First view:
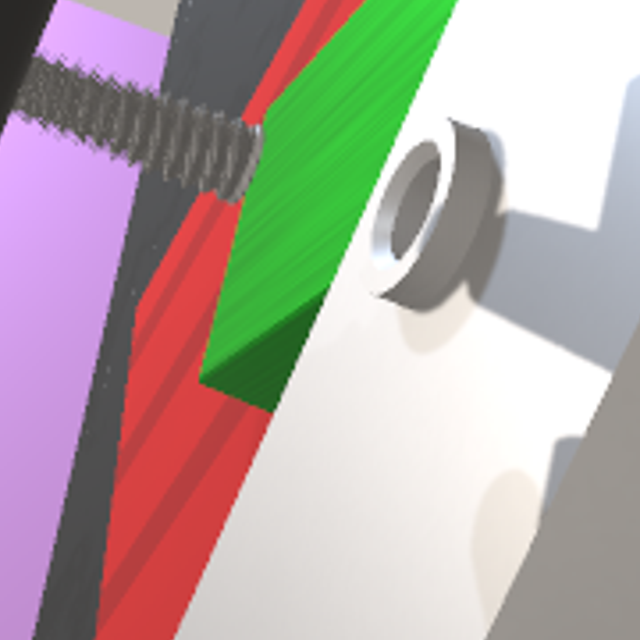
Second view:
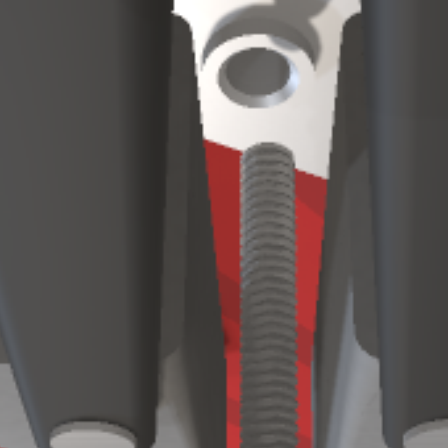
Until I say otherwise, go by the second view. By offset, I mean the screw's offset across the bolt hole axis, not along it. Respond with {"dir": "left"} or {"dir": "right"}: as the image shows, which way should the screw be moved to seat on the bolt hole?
{"dir": "left"}

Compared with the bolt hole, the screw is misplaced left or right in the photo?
Right

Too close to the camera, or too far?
Too far.

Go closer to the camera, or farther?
Closer.

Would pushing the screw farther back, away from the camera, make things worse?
Yes

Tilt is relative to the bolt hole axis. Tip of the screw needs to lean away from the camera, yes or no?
Yes

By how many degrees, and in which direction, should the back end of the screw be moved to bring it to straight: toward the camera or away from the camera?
3°, toward the camera

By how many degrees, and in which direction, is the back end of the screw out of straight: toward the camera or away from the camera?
3°, away from the camera
